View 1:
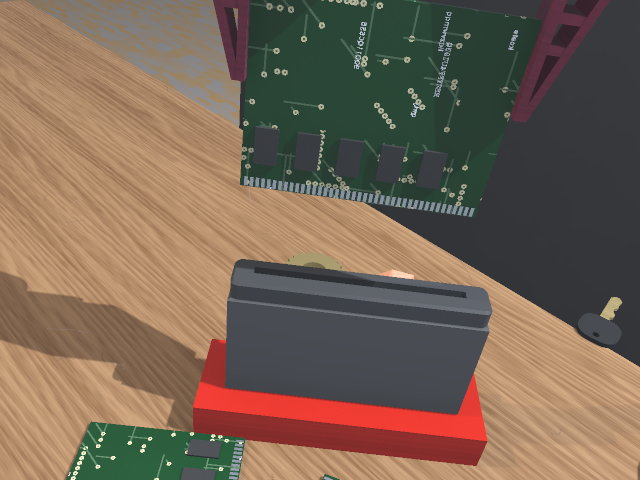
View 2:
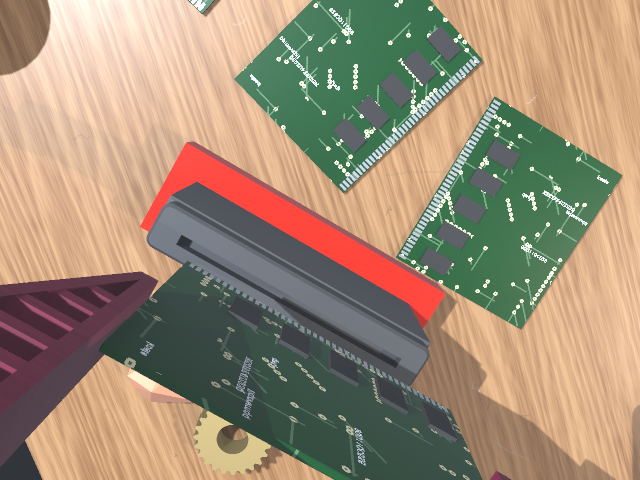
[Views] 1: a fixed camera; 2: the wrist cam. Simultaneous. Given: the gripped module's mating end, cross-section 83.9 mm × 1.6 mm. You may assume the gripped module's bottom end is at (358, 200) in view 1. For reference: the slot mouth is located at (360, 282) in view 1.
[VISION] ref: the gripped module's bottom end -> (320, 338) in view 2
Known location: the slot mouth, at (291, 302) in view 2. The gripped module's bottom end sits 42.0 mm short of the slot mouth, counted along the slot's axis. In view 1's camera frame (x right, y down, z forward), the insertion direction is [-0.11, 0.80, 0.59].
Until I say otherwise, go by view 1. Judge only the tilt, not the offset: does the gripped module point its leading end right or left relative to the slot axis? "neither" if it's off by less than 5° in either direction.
neither

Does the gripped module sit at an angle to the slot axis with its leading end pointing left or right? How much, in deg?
left, 1°

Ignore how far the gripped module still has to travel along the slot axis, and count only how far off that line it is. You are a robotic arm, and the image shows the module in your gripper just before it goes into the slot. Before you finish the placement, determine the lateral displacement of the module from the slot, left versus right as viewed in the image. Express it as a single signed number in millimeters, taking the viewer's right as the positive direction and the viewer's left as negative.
-6 mm

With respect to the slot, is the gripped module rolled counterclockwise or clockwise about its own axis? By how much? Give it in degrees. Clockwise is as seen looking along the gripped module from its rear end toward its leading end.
0°

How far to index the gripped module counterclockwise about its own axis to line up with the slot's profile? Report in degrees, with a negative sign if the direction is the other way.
0

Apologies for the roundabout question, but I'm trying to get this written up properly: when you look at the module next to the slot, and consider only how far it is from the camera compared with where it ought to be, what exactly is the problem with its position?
It's too close to the camera

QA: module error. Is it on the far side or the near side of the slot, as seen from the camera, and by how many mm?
Near side, 7 mm

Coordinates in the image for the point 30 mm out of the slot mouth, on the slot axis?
(372, 221)

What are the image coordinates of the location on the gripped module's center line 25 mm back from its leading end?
(370, 136)

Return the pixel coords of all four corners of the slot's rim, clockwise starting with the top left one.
(254, 266), (465, 292), (466, 298), (253, 272)

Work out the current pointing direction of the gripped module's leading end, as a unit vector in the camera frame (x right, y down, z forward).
[-0.13, 0.80, 0.59]

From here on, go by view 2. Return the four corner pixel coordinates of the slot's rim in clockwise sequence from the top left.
(181, 234), (401, 358), (395, 368), (176, 244)

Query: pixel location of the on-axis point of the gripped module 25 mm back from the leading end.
(320, 372)

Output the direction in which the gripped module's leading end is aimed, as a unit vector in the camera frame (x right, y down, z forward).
[0.00, -0.18, 0.98]

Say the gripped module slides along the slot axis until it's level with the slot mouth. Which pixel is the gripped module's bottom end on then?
(318, 298)

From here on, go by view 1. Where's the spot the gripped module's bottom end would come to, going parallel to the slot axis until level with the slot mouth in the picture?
(342, 290)

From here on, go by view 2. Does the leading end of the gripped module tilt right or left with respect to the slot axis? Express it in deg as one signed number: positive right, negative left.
1
